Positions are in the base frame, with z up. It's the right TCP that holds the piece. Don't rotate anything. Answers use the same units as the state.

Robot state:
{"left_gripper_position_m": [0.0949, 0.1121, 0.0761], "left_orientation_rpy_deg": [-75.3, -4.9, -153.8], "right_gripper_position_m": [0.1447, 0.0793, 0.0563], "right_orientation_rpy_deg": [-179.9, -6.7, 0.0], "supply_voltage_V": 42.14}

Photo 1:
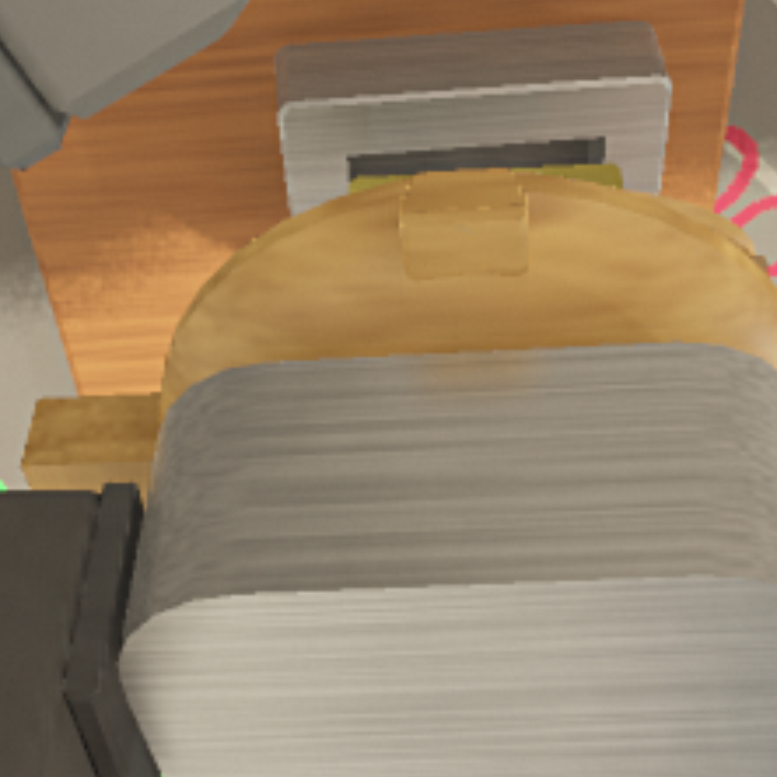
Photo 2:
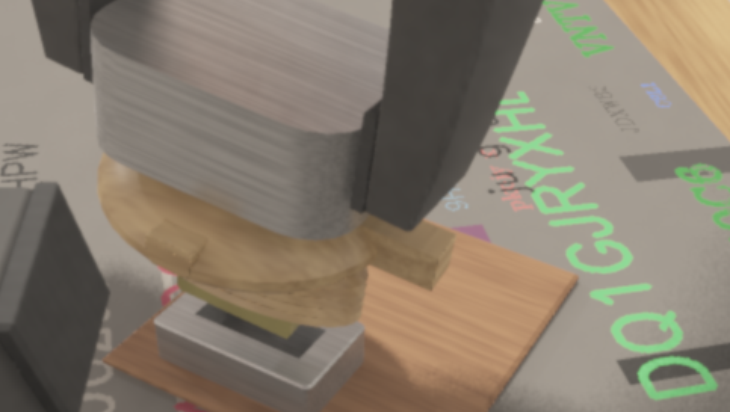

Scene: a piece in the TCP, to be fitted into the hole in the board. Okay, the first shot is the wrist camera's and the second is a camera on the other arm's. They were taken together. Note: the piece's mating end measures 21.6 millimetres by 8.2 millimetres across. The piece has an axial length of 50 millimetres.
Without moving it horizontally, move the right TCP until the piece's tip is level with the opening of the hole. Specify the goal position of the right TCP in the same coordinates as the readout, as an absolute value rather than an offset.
[0.1447, 0.0793, 0.0485]
